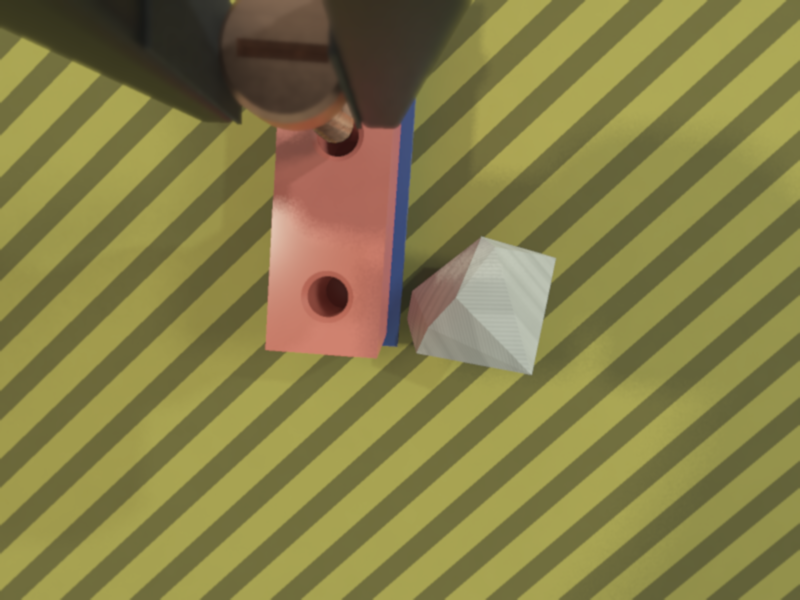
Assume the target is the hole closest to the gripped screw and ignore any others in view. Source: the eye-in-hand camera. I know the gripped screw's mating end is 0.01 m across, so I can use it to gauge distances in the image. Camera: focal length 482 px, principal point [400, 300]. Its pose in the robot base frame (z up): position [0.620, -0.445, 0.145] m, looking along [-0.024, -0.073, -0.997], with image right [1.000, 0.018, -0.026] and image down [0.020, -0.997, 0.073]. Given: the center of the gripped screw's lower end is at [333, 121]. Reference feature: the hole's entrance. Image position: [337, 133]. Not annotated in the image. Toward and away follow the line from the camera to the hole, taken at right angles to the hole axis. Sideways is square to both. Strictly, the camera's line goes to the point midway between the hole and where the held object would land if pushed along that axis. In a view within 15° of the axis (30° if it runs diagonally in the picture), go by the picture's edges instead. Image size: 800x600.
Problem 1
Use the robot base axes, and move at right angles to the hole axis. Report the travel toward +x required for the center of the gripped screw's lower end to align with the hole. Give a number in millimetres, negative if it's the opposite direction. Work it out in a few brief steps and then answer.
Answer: Move to the right ≈ -0.7 mm, along [0.86, 0.51, 0.00]
Move away from the viewer ≈ 0.3 mm, along [-0.51, 0.86, 0.00]
x: -0.7 × 0.86 + 0.3 × -0.51 = -0.8 mm
So: -0.8

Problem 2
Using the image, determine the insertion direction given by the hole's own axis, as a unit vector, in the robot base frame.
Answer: [0.00, 0.00, -1.00]

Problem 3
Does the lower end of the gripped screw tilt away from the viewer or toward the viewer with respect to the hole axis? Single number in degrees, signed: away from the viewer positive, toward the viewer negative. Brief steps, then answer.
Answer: Lower end at [333, 121]
50 mm back along its center line: [284, 52]
If it were straight, that would be at [275, 15]
The difference has a component of 34.8 px toward the viewer
At about 7.36 px/mm, that's 34.8 / 7.36 = 4.7 mm
Its upper end leans asin(4.7 / 50) = 5° that way, so its lower end points away from the viewer
So: 5

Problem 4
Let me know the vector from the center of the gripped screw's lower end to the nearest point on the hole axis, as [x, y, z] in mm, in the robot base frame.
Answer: [-0.8, -0.1, 0.0]

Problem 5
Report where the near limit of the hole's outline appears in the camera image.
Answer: [347, 152]

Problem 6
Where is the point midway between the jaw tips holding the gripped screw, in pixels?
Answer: [300, 75]

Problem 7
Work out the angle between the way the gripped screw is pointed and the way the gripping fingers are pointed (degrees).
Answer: 6

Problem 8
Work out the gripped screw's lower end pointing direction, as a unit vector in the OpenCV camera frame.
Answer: [0.00, -0.17, 0.99]

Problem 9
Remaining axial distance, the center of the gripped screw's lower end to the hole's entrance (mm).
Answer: 10.5 mm

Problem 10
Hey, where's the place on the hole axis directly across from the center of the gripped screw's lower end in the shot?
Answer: [330, 122]

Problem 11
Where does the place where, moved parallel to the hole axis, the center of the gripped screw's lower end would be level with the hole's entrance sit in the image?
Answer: [340, 133]
